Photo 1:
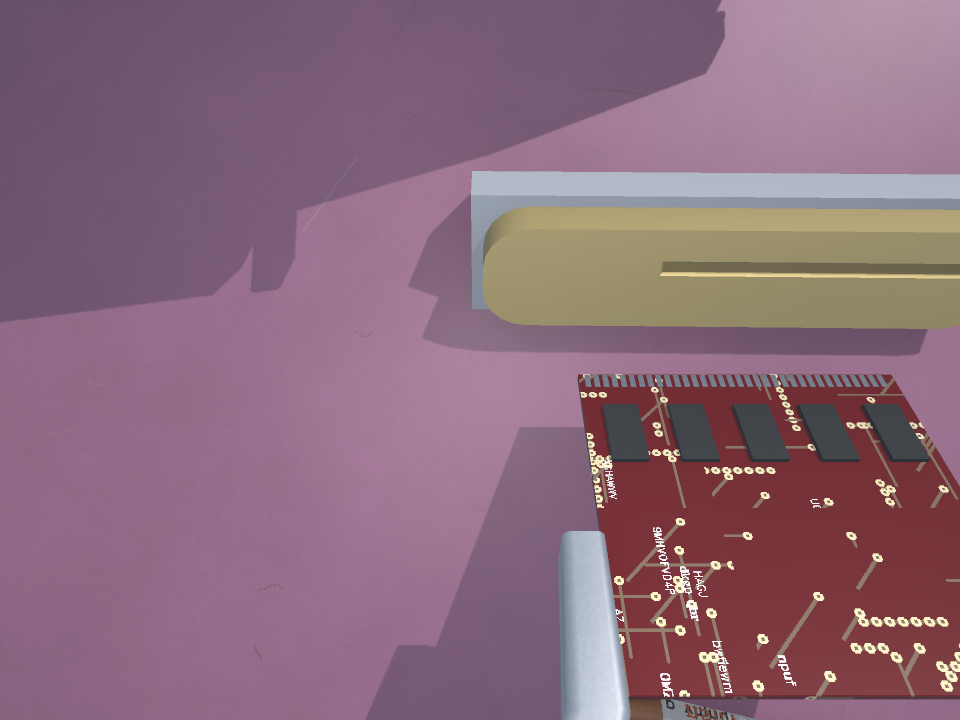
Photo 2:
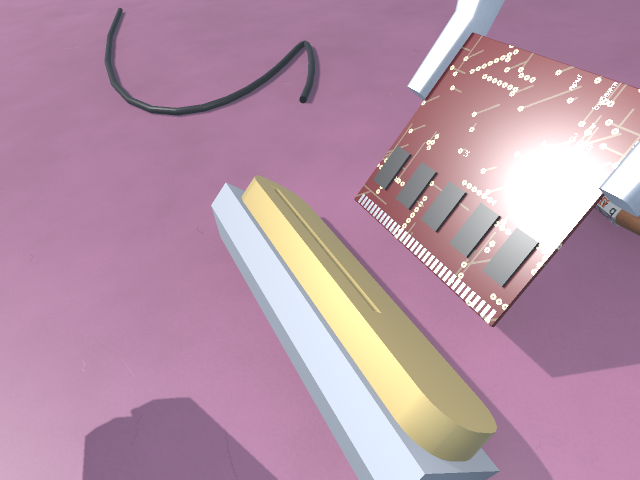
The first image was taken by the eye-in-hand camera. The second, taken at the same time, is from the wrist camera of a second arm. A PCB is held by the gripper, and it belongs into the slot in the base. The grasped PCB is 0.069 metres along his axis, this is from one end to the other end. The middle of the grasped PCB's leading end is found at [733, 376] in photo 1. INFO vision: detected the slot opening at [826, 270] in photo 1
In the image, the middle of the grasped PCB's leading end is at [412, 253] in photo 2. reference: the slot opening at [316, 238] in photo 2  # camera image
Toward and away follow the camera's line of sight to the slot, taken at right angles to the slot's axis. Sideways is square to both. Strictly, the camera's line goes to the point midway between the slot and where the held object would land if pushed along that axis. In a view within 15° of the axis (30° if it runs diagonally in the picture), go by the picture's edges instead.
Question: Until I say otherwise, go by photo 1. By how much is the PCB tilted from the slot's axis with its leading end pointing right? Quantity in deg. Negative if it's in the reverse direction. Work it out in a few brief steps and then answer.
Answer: Leading end at [733, 376]
50 mm back along its center line: [810, 581]
If it were straight, that would be at [807, 581]
The difference has a component of 2.9 px right
At about 6.07 px/mm, that's 2.9 / 6.07 = 0.5 mm
Its back end leans asin(0.5 / 50) = 1° that way, so its leading end points left
=> -1
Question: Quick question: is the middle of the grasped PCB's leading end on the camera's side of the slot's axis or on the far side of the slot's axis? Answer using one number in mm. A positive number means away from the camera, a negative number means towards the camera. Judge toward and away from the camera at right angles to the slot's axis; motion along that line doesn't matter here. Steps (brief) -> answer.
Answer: Photo 1: leading end at [733, 376], slot at [826, 270]
Photo 2: leading end at [412, 253], slot at [316, 238]
Let g be the gap along the axis, d the offset away from photo 1's camera, and s the offset to the right in photo 1
s ≈ -26.7 mm
In photo 1 it looks 11.8 mm out along the axis: 0.69 g + 0.72 d + 0.08 s = 11.8
In photo 2 it looks 13.7 mm out along the axis: 0.97 g + 0.24 d + 0.06 s = 13.7
Solving: g = 14.4 mm, d = 5.6 mm
=> 5.6
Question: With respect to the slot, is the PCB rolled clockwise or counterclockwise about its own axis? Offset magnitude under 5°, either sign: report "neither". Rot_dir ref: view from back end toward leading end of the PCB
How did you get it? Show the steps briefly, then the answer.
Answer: Across its leading end, its midline runs from [583, 376] to [883, 376]
Matched to the slot, that would run from [583, 376] to [883, 376]
So it's rolled about 0°
=> neither
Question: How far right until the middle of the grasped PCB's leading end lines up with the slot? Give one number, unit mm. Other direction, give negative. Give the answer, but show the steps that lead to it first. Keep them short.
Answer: Leading end at [733, 376], slot at [826, 270]
Gap along the axis ≈ 14.4 mm
Pushed straight in, it lands at [718, 334]
Its miss has a component of 124.6 px left
Scale that way ≈ 4.67 px/mm
Offset = 124.6 / 4.67 = 26.7 mm
=> 26.7
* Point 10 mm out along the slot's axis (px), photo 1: [842, 298]
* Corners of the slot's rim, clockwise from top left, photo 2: [272, 186], [277, 188], [377, 310], [371, 308]
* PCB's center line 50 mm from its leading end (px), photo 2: [514, 118]
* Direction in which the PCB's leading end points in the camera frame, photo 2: [-0.56, 0.80, 0.21]
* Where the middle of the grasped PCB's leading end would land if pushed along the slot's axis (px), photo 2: [385, 288]
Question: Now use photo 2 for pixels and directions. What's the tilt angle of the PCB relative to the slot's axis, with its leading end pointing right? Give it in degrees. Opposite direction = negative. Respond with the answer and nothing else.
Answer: 0
